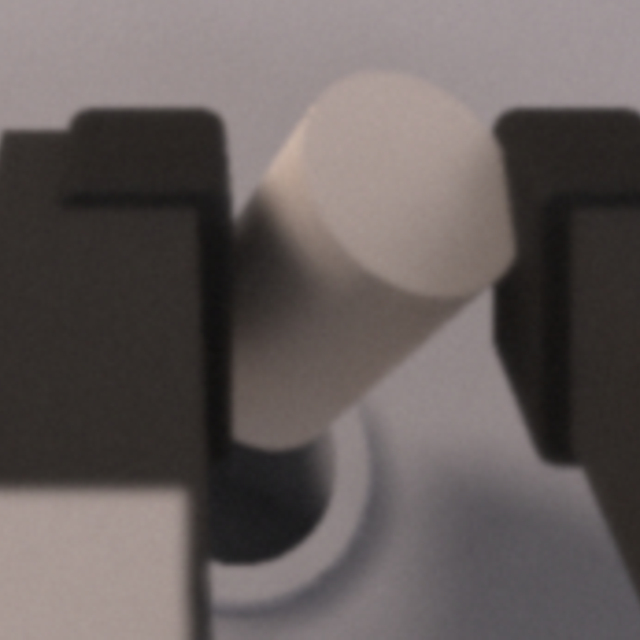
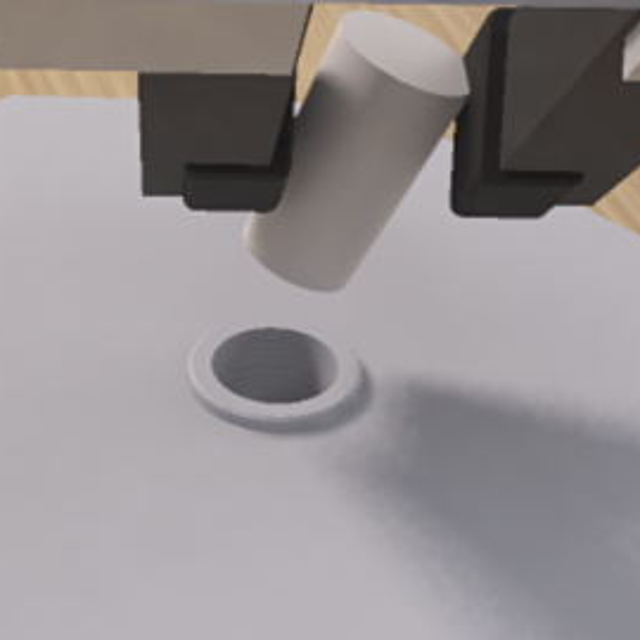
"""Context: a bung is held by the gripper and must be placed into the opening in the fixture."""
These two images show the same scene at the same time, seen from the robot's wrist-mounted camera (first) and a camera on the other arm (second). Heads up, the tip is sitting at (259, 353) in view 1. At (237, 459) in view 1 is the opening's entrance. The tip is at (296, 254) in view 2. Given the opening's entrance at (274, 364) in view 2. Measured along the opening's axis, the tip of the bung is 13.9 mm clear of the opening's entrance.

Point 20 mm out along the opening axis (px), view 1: (244, 345)
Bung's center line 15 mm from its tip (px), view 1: (345, 256)
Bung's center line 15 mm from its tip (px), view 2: (359, 140)
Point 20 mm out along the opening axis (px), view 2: (290, 217)
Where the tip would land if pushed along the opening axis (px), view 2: (285, 354)
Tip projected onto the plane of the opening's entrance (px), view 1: (253, 430)
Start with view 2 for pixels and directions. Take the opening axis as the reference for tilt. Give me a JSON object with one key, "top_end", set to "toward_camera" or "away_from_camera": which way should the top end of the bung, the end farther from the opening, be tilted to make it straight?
{"top_end": "toward_camera"}
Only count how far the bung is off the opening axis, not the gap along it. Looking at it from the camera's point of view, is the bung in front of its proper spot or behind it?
behind
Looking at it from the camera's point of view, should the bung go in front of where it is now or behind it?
front
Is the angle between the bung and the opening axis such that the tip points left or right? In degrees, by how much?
20.7° left
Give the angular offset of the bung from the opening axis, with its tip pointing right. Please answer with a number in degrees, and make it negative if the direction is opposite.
-20.7
